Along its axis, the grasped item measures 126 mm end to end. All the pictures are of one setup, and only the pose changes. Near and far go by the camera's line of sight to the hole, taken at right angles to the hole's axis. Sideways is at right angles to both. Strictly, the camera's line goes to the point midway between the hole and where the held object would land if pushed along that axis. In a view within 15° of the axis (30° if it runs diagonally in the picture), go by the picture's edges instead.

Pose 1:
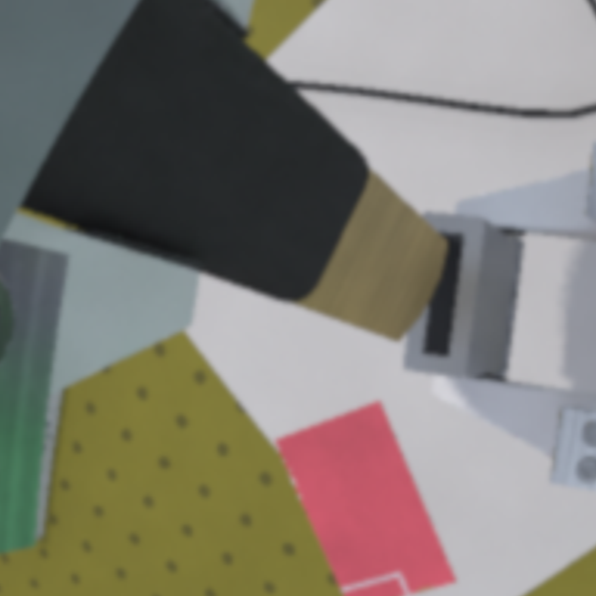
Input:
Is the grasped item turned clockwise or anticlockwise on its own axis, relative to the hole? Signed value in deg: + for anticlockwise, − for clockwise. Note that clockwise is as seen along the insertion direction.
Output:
-17.6
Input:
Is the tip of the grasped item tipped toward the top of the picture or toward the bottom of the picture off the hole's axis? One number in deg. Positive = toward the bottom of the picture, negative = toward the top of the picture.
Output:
5.9
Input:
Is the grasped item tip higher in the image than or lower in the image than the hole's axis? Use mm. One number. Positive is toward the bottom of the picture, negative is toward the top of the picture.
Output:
1.1
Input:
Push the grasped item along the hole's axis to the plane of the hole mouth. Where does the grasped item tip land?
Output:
(430, 296)
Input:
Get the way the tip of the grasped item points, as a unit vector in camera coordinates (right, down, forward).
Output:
[0.26, 0.09, 0.96]

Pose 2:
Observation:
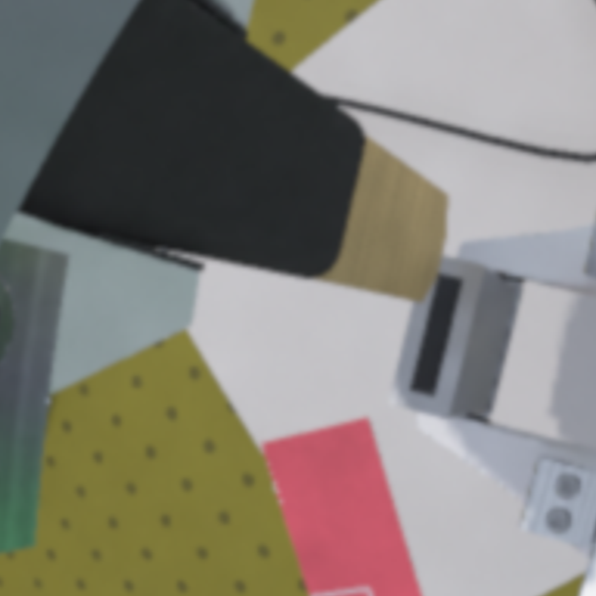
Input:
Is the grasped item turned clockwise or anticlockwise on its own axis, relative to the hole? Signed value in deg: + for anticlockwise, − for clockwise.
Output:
0.5
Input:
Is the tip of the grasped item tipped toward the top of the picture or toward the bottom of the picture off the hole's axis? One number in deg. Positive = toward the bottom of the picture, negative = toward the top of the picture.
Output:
-1.5
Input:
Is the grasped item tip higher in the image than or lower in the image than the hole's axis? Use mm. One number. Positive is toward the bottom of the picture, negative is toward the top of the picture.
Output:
-16.9
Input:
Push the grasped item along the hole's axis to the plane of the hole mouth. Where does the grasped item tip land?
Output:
(447, 256)
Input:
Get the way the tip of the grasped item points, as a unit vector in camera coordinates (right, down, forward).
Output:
[0.28, 0.00, 0.96]
